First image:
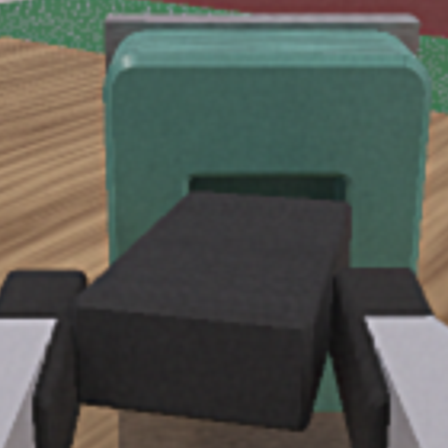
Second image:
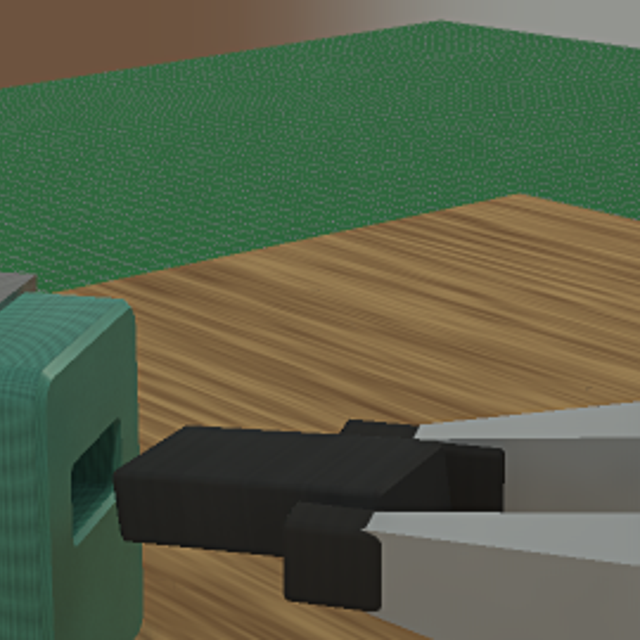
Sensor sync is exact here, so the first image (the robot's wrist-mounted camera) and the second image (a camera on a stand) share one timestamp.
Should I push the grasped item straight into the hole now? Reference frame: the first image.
Not yet. Tilt the grasped item's back end 12 degrees to the right and 9 degrees further from the camera, pivoting on its leading end. Shift the grasped item 1.1 mm further from the camera. Then guide it straight in.
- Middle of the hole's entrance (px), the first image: [266, 215]
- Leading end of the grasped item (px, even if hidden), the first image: [267, 234]
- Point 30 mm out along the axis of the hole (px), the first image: [280, 301]
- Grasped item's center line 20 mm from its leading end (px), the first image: [241, 276]
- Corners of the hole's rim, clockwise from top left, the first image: [187, 178], [347, 178], [343, 251], [188, 251]
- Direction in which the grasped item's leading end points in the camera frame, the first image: [0.23, -0.20, 0.95]
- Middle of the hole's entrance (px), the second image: [97, 480]
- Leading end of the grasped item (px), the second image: [152, 481]
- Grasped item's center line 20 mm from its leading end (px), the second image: [255, 489]
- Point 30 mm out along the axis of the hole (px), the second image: [267, 498]
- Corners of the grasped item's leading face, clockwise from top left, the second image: [111, 474], [182, 429], [190, 488], [120, 536]
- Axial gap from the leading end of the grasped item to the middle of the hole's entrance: 10.1 mm
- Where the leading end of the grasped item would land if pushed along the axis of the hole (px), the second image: [96, 475]
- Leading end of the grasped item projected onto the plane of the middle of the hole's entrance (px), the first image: [263, 209]

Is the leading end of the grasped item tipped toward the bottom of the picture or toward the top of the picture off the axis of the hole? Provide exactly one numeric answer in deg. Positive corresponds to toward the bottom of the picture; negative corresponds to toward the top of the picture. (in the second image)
1
